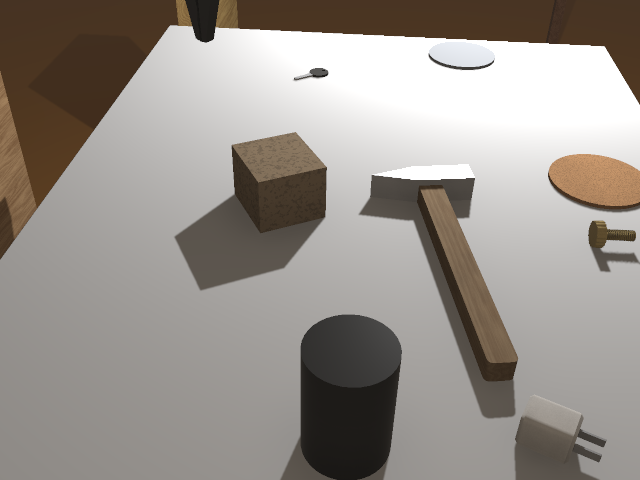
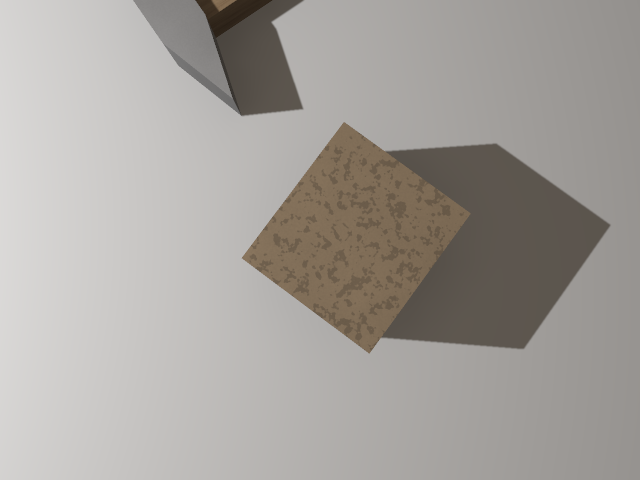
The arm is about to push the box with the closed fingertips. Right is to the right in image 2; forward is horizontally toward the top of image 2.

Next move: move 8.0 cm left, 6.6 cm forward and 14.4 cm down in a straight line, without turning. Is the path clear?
No.
